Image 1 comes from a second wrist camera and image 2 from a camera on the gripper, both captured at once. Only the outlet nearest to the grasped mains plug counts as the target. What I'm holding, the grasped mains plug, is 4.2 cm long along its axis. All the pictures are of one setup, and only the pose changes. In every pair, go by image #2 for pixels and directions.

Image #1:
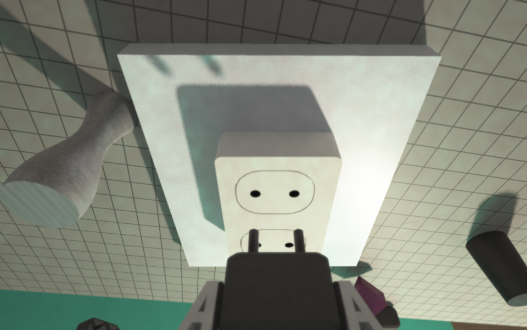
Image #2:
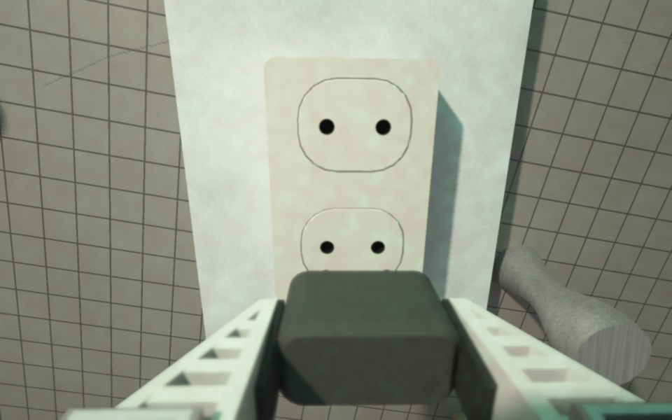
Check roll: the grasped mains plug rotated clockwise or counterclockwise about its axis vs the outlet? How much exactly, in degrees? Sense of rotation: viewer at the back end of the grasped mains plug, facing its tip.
0°

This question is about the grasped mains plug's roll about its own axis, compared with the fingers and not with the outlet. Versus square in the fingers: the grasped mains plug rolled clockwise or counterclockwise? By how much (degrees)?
0°

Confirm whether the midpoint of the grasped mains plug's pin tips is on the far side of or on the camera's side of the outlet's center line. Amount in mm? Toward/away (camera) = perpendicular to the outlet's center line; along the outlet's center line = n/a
0.0 mm

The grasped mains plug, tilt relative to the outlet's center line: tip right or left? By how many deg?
0°
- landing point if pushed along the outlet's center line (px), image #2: (352, 247)
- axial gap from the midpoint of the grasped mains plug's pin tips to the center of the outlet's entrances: 21.7 mm

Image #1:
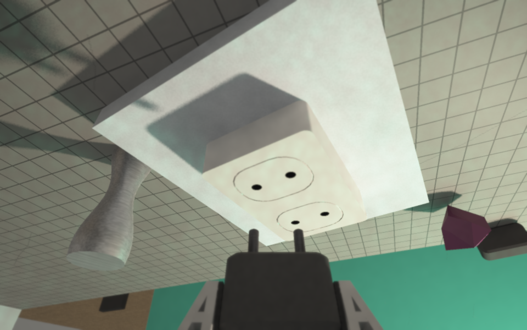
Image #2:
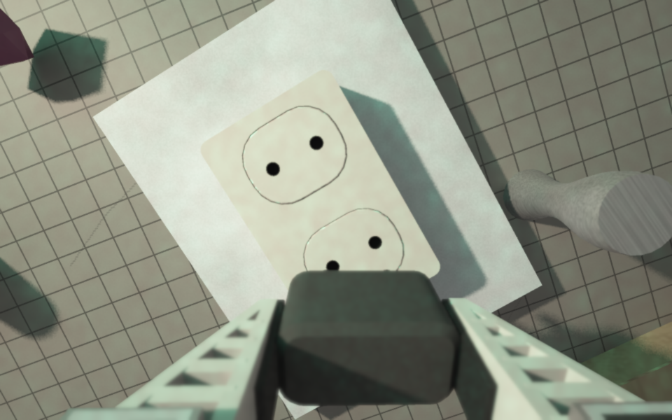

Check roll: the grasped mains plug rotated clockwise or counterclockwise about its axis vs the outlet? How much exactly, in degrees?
clockwise, 31°

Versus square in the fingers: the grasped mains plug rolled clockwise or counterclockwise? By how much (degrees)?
0°

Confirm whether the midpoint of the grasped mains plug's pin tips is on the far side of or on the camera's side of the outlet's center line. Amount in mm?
camera's side, 0.4 mm
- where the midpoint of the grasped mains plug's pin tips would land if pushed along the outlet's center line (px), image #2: (353, 253)
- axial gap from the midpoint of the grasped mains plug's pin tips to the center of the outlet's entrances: 26.0 mm
